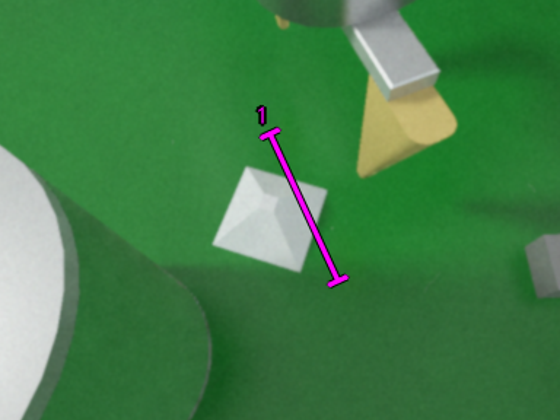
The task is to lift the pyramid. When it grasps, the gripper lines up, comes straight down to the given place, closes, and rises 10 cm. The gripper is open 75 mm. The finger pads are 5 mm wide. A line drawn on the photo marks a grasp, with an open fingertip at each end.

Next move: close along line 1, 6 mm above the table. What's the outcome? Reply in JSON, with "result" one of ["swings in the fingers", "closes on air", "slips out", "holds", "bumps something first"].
{"result": "slips out"}
